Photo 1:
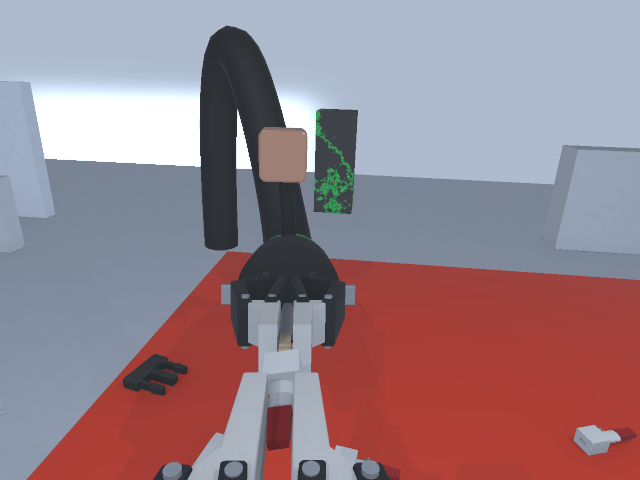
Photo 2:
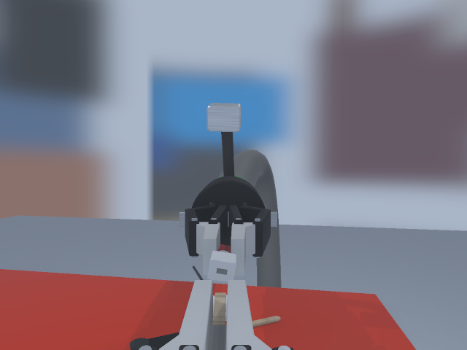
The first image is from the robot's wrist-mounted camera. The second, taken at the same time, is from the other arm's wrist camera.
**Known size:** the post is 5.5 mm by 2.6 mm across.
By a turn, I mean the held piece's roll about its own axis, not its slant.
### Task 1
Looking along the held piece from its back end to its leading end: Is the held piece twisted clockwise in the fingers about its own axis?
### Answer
No
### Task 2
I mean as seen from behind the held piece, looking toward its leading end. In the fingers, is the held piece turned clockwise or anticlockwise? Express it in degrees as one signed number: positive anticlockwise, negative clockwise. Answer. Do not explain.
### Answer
9
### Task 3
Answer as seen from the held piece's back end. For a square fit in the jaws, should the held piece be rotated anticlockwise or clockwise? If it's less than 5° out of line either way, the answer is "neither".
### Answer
Clockwise
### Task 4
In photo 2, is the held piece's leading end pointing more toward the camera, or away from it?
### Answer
Toward
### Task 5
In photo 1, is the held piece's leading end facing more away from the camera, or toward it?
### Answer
Away
